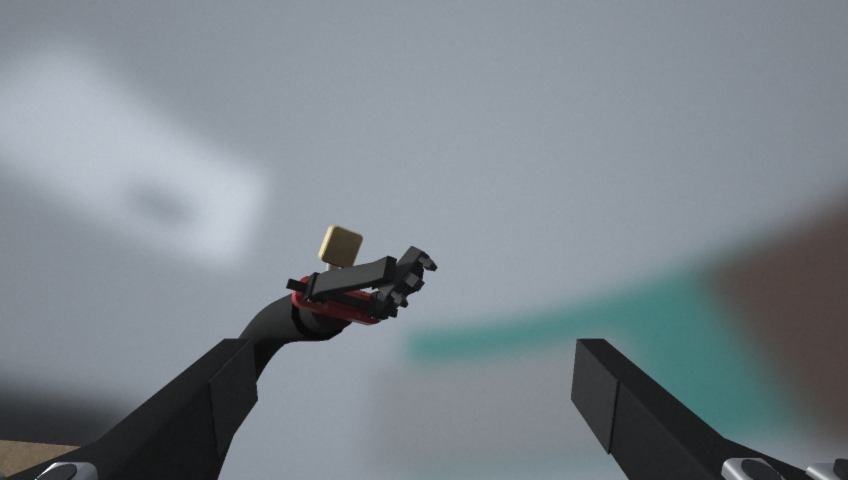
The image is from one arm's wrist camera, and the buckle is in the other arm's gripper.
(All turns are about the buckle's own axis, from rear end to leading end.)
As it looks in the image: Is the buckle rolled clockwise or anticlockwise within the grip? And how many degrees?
clockwise, 18.7°
